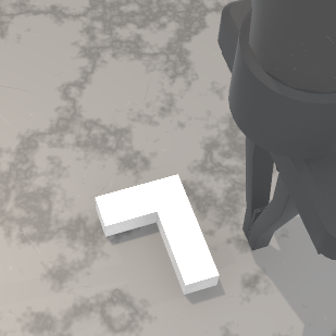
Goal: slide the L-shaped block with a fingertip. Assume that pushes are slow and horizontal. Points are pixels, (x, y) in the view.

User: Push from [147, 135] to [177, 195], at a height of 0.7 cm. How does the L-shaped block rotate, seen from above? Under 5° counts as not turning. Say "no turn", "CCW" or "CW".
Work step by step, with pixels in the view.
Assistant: In the view, it goes mostly down.
The center of mass is at [163, 225].
The push's line passes right of the center of mass.
Pushing down, right of the center of mass, turns it clockwise.
Answer: CW
